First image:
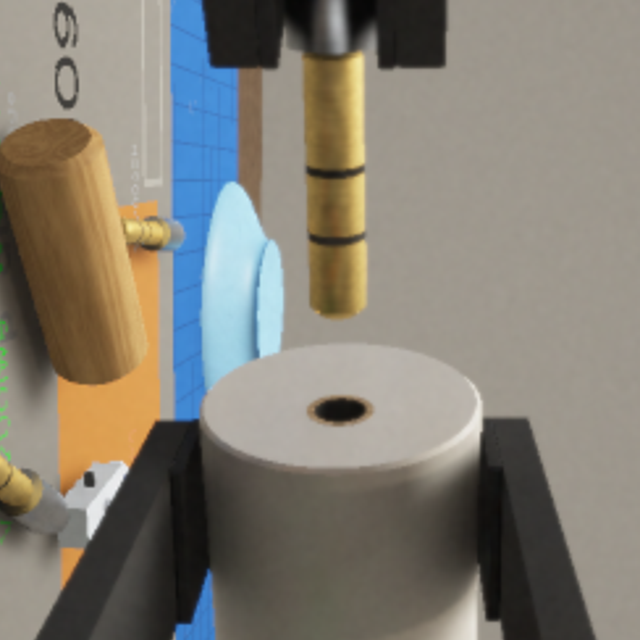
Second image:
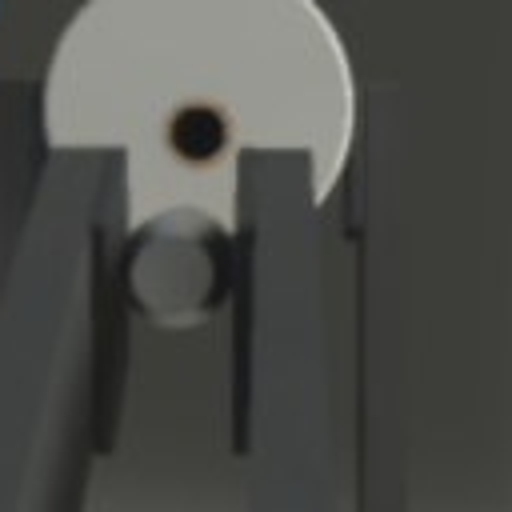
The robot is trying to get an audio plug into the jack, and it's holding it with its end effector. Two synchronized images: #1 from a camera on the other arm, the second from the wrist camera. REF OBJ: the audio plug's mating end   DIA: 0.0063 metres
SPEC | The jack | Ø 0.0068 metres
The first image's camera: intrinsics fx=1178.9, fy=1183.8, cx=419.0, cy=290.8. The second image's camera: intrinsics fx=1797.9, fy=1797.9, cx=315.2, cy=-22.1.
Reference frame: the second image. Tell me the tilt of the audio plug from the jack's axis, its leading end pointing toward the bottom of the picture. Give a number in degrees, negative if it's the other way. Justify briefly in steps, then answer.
Leading end at (196, 243)
50 mm back along its center line: (173, 273)
If it were straight, that would be at (172, 276)
The difference has a component of 3.3 px toward the top of the picture
At about 12.53 px/mm, that's 3.3 / 12.53 = 0.3 mm
Its tail end leans asin(0.3 / 50) = 0° that way
Answer: 0

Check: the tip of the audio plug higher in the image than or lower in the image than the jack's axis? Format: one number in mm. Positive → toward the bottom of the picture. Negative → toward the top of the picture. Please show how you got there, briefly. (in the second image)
Leading end at (196, 243), jack at (198, 133)
Gap along the axis ≈ 18.6 mm
Pushed straight in, it lands at (202, 235)
Its miss has a component of 102.0 px toward the bottom of the picture
Scale that way ≈ 8.46 px/mm
Offset = 102.0 / 8.46 = 12.1 mm
Answer: 12.1
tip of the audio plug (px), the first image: (338, 312)
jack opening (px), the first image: (340, 410)
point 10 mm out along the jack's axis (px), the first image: (338, 339)
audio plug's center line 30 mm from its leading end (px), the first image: (332, 45)
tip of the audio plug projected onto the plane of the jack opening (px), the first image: (341, 456)
